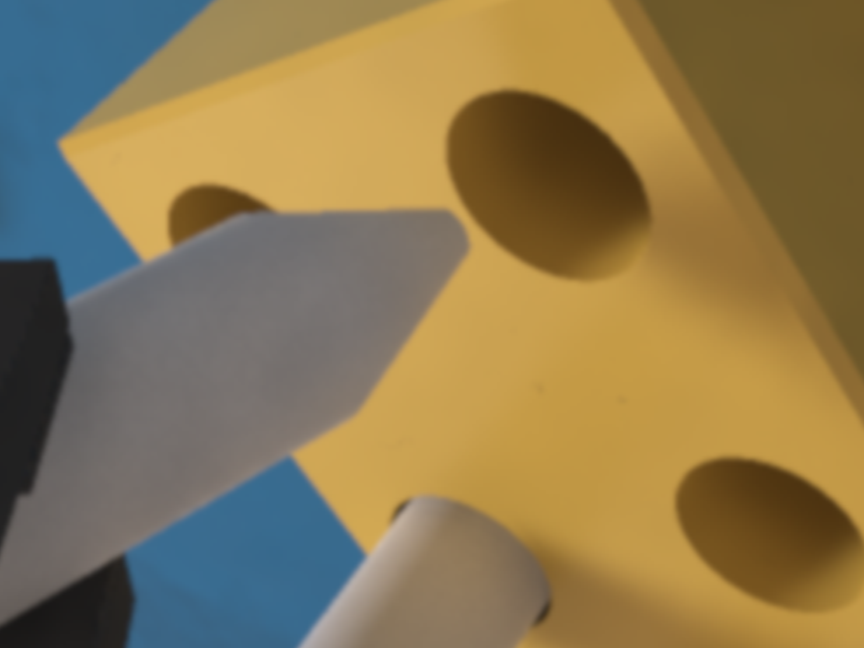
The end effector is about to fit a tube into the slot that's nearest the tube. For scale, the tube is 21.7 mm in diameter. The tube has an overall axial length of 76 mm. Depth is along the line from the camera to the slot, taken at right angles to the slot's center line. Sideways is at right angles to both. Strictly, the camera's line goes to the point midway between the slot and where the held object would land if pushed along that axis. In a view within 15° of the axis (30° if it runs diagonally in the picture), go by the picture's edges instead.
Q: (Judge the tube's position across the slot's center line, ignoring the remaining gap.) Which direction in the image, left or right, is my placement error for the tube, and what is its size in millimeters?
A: Left, 4 mm

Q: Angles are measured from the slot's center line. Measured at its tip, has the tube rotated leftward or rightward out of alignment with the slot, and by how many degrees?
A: Rightward, 18.5°

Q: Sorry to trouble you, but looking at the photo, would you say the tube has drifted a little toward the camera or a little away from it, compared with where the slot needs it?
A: away
